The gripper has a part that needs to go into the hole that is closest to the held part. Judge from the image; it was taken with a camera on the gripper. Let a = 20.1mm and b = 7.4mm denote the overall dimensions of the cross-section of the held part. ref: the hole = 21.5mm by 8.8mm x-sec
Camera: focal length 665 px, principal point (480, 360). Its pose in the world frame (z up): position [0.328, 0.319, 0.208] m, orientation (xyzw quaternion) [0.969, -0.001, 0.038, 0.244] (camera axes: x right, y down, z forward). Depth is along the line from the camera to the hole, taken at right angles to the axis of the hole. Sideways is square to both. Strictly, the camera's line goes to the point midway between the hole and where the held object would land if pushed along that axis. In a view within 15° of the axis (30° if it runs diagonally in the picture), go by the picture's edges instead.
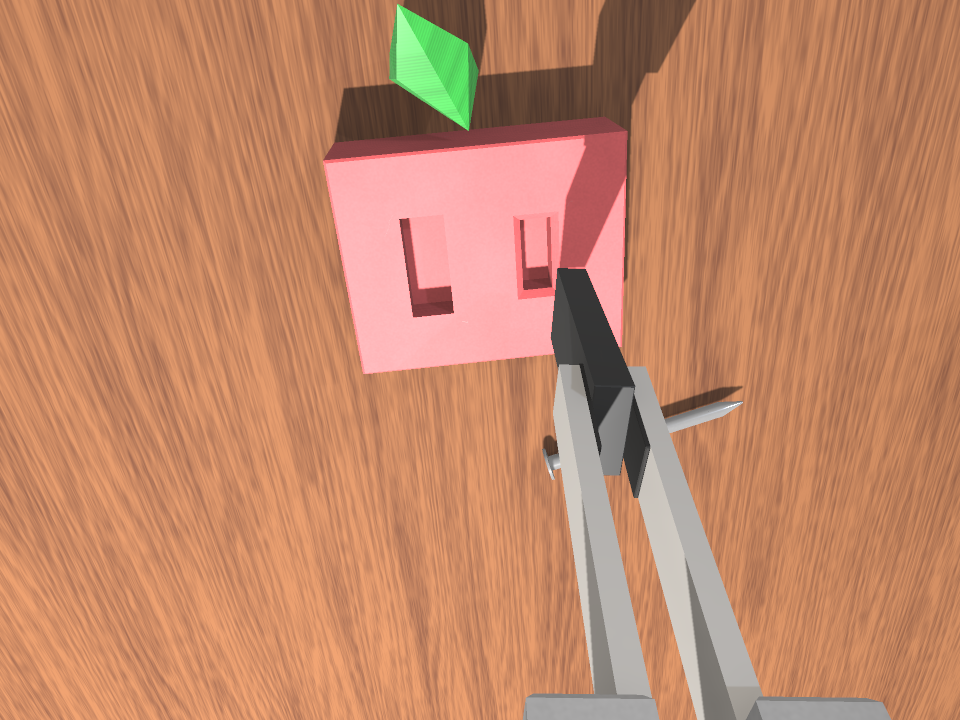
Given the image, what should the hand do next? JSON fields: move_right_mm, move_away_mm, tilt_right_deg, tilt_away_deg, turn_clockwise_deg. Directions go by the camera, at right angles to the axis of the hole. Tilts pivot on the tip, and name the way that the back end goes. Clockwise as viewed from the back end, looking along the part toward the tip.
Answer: {"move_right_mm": -2.1, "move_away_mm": -7.2, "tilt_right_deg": 3, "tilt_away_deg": 2, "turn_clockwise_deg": -7}
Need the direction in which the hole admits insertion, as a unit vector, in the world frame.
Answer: [0.00, 0.00, -1.00]
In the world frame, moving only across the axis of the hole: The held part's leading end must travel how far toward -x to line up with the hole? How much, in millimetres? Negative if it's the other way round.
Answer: 5
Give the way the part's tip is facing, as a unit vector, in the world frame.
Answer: [0.06, 0.00, -1.00]
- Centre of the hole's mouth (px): (537, 256)
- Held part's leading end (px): (567, 303)
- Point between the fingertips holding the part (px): (597, 388)
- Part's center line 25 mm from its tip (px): (581, 347)
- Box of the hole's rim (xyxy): [520, 218, 553, 292]
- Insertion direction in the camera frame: [-0.07, -0.47, 0.88]
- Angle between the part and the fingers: 7°
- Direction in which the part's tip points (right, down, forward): [-0.01, -0.47, 0.88]
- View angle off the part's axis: 25°
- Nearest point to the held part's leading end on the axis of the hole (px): (549, 284)
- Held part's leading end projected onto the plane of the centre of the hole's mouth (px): (553, 274)
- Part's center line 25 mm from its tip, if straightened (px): (588, 346)
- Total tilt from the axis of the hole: 4°
